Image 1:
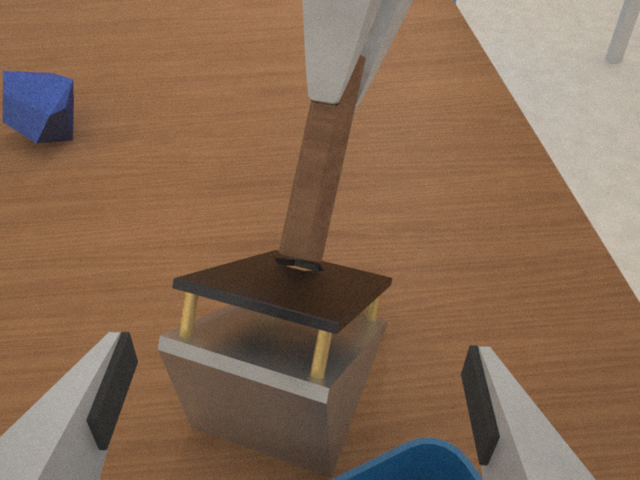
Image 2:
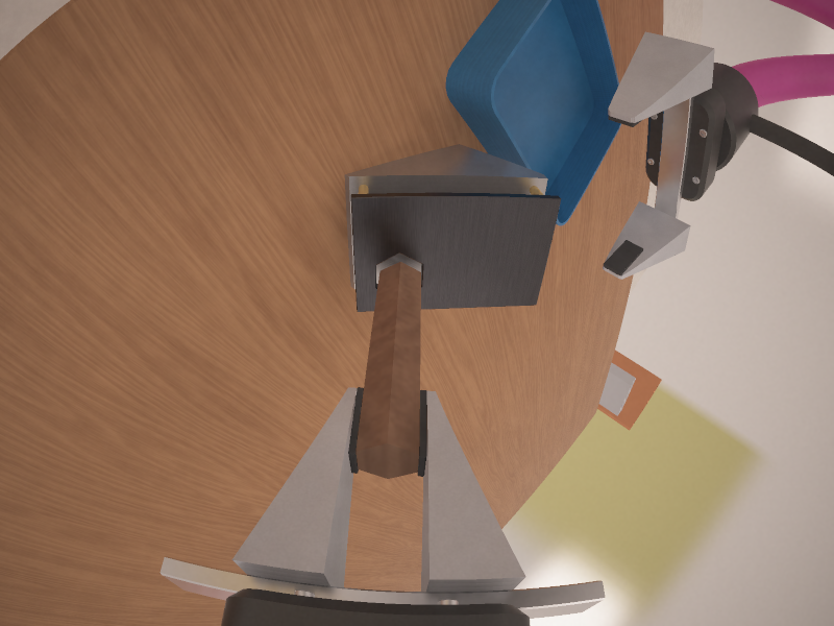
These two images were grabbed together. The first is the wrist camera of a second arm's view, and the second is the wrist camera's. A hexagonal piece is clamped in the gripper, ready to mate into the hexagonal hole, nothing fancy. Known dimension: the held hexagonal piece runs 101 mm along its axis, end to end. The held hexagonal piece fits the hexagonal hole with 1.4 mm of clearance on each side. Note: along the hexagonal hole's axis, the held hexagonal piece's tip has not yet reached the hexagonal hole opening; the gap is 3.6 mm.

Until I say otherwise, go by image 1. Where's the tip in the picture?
(299, 256)
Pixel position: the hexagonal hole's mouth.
(299, 264)
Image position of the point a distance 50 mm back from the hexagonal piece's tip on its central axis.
(321, 157)
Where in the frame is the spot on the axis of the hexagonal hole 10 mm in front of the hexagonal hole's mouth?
(303, 244)
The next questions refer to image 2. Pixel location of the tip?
(400, 281)
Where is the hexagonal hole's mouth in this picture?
(399, 276)
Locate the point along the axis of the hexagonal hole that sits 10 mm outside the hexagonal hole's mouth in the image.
(400, 288)
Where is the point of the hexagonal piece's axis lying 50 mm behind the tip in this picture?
(395, 353)
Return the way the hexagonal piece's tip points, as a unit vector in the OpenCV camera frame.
[0.03, -0.63, 0.77]
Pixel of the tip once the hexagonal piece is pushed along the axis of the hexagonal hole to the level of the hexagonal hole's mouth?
(399, 277)
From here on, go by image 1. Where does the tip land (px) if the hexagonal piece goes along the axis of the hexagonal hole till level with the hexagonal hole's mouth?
(298, 263)
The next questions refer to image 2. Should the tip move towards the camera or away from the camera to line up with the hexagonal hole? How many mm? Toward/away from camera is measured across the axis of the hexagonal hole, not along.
Towards, 1 mm
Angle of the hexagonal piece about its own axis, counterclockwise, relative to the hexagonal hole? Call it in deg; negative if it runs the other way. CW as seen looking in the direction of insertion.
0
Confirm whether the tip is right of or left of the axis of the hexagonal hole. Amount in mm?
0 mm
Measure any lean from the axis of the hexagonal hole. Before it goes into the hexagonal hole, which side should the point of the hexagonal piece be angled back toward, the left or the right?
It should be angled back toward the left.
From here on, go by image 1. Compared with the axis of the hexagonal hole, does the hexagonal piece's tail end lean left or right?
Right
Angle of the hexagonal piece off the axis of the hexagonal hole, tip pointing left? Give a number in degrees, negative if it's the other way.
2
